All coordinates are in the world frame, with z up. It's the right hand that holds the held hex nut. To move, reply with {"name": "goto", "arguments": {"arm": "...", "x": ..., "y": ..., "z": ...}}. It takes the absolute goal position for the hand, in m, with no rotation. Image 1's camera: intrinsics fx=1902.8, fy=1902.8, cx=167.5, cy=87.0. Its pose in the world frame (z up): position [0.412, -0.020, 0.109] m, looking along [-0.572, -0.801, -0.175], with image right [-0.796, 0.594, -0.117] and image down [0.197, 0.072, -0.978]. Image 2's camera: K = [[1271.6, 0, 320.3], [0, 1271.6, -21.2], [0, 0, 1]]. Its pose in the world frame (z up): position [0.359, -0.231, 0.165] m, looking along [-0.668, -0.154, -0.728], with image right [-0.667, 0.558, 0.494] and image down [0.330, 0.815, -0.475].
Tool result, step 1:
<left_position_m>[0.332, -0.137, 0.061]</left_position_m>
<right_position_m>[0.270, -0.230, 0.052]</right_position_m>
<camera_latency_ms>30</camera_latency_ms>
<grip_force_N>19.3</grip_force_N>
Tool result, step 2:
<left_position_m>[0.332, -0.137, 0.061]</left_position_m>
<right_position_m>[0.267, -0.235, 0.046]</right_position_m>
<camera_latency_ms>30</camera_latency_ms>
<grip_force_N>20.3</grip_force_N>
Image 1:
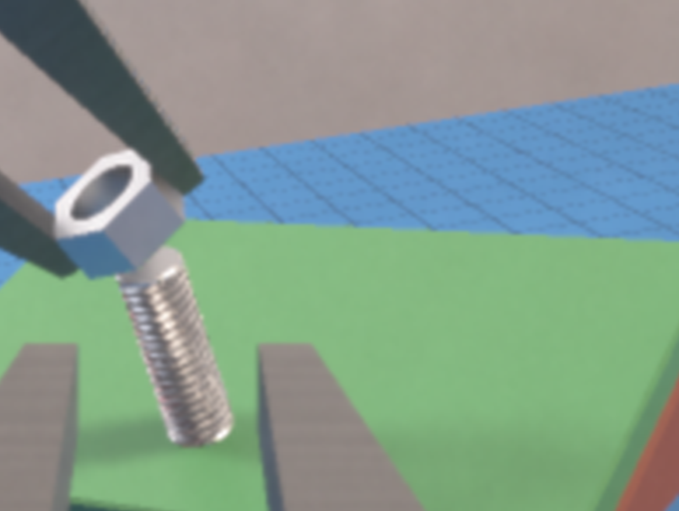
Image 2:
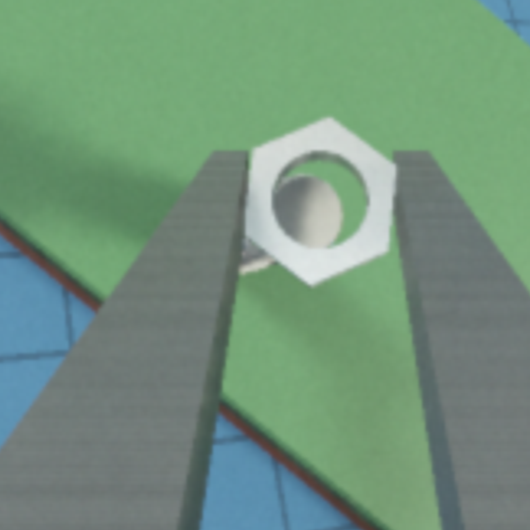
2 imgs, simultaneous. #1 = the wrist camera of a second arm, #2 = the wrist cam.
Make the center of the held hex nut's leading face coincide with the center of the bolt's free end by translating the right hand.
{"name": "goto", "arguments": {"arm": "right", "x": 0.266, "y": -0.235, "z": 0.041}}
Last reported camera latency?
30 ms
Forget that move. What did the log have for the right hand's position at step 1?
[0.270, -0.230, 0.052]
